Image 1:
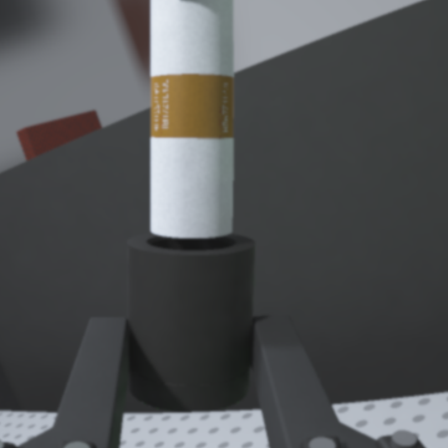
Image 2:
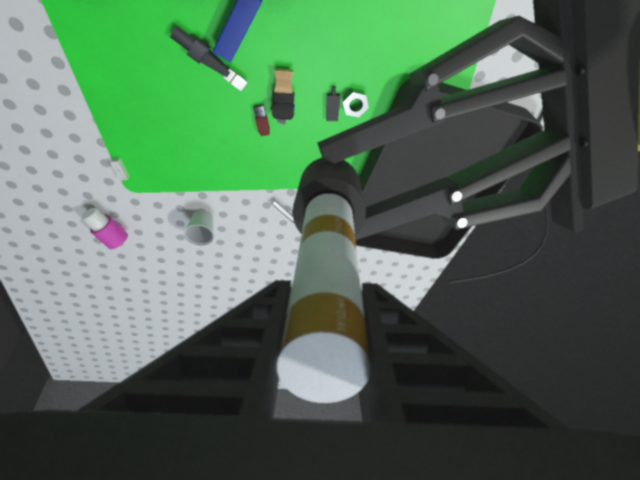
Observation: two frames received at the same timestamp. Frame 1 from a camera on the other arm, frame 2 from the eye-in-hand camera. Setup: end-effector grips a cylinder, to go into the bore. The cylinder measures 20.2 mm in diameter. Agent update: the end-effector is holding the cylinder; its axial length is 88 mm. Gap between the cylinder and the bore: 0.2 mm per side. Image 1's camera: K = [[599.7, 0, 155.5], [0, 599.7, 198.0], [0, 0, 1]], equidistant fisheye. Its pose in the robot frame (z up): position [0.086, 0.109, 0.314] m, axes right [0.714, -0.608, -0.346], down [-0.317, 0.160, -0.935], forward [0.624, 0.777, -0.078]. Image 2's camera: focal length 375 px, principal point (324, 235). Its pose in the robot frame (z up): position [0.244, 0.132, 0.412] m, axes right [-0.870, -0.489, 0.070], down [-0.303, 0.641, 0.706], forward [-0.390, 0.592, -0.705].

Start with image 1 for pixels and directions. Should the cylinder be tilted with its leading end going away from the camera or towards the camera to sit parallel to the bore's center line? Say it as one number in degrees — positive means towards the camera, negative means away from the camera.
0
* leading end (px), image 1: (191, 230)
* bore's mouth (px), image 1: (191, 241)
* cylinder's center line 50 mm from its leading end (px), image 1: (192, 28)
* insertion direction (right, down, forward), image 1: [0.00, 0.99, 0.12]
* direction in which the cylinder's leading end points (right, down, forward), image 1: [0.00, 0.99, 0.12]
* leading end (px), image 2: (328, 216)
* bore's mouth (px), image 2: (328, 213)
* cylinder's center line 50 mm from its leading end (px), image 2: (326, 277)
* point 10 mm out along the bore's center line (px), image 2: (328, 222)
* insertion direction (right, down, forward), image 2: [0.02, -0.43, 0.90]
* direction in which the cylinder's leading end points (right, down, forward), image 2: [0.02, -0.43, 0.90]
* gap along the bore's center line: 3 mm
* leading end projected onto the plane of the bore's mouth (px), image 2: (328, 213)
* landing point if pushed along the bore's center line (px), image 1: (191, 241)

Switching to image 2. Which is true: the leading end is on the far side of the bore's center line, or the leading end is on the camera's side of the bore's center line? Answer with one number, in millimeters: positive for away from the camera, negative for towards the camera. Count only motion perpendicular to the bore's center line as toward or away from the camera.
0
